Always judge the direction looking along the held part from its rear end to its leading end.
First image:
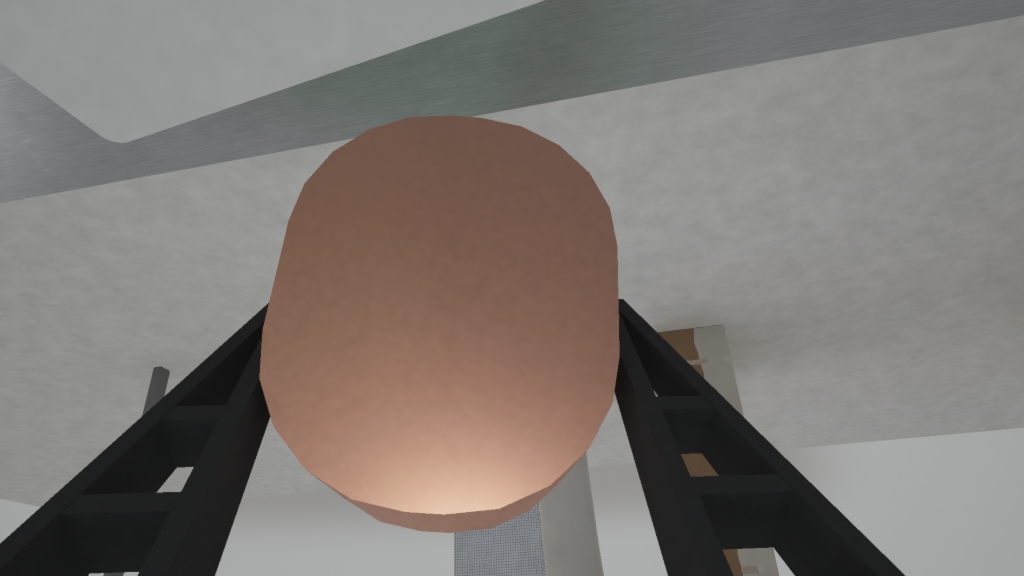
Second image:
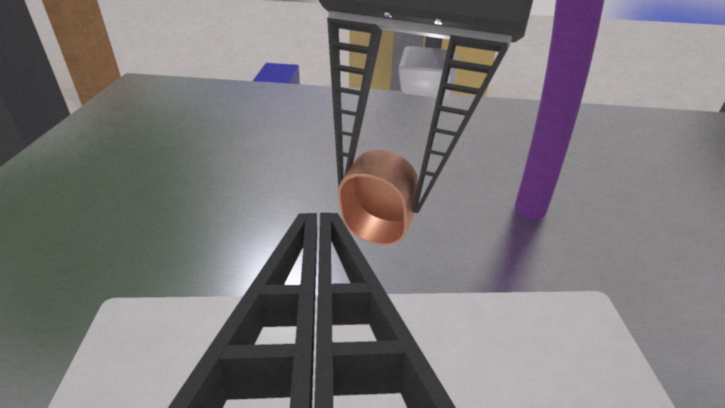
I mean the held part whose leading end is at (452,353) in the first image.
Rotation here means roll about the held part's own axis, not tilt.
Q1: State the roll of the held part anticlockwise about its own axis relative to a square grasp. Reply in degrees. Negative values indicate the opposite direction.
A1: -5
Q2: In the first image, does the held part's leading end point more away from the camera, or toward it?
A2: Away
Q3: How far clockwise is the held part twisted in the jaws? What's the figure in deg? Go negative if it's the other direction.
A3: 5
